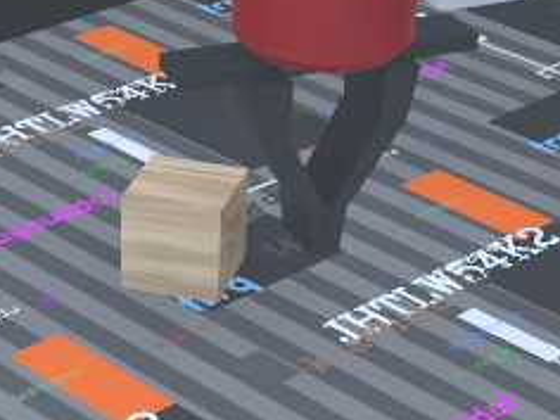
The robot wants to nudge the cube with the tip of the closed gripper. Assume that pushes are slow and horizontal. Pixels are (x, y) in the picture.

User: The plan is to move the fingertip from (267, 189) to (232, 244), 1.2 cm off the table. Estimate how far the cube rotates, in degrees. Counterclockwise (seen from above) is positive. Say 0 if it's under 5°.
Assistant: -50
